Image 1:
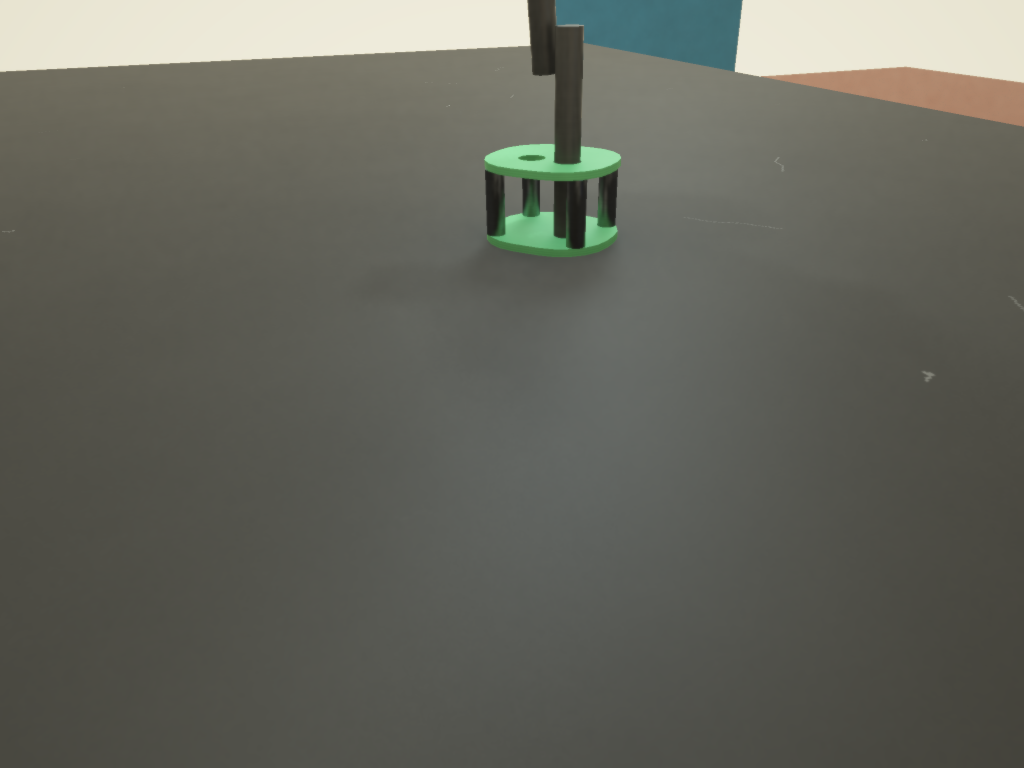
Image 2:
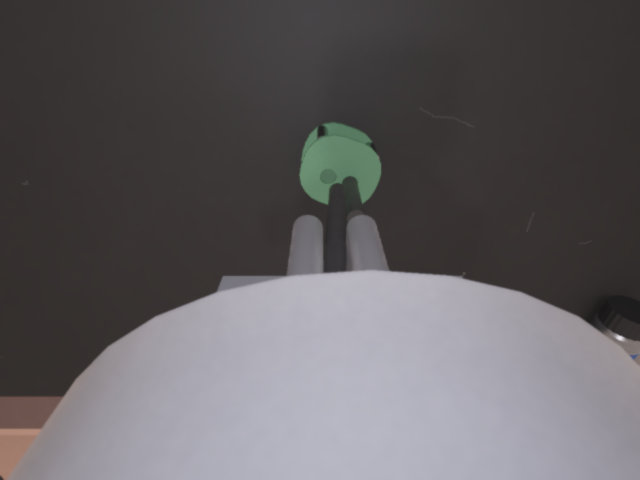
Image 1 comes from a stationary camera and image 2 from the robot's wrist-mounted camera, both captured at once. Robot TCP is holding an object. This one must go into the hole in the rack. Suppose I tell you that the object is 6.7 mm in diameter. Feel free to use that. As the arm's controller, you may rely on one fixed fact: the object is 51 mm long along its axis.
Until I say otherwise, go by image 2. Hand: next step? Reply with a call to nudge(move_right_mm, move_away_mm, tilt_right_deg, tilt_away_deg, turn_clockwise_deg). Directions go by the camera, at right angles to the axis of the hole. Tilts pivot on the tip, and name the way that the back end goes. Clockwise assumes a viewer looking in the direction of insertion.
nudge(-3.5, 2.3, 4, -4, 0)
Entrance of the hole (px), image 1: (531, 157)
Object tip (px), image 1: (545, 72)
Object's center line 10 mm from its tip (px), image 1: (543, 29)
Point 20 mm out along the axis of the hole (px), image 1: (531, 75)
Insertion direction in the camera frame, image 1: [0.02, 0.88, 0.48]
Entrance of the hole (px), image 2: (328, 176)
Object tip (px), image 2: (337, 190)
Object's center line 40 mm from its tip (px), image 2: (335, 257)
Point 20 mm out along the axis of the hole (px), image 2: (329, 196)
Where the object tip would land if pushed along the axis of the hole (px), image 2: (335, 170)
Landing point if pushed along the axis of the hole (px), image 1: (545, 155)
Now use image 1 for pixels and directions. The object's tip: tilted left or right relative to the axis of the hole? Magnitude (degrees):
Right, 4°
